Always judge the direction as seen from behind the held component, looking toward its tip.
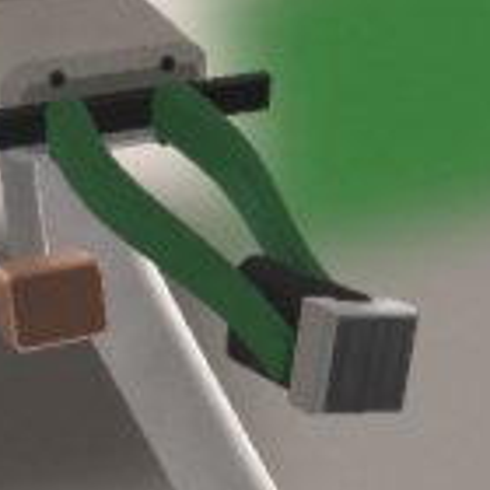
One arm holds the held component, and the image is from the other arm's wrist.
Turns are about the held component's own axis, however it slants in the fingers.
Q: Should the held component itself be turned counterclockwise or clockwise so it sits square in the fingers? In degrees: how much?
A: Clockwise, 13°
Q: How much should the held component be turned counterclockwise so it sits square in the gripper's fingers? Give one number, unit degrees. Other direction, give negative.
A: -13
